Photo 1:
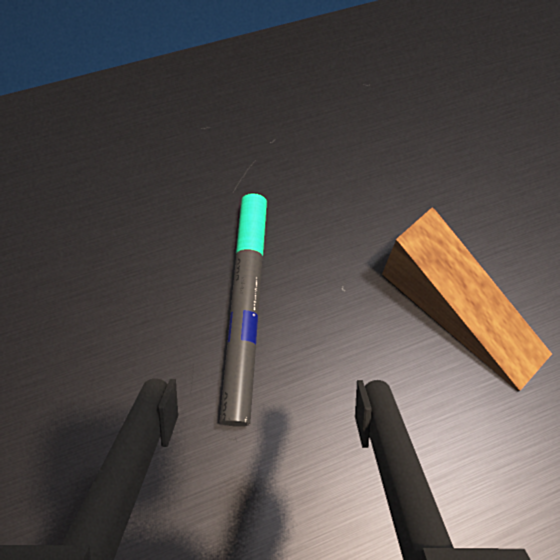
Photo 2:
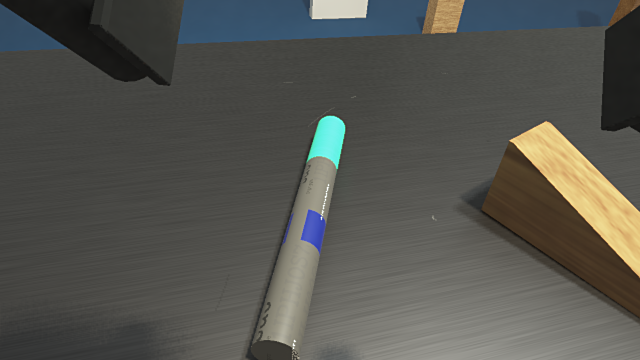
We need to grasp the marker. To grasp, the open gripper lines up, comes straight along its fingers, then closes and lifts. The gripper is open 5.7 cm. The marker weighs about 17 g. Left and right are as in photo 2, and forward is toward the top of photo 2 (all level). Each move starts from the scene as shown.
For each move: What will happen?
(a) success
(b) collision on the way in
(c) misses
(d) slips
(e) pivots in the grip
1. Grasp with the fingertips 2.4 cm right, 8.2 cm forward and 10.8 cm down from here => b
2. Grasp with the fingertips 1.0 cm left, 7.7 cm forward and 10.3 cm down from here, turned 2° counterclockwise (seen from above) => a
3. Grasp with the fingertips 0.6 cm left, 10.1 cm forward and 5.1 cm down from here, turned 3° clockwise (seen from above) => c
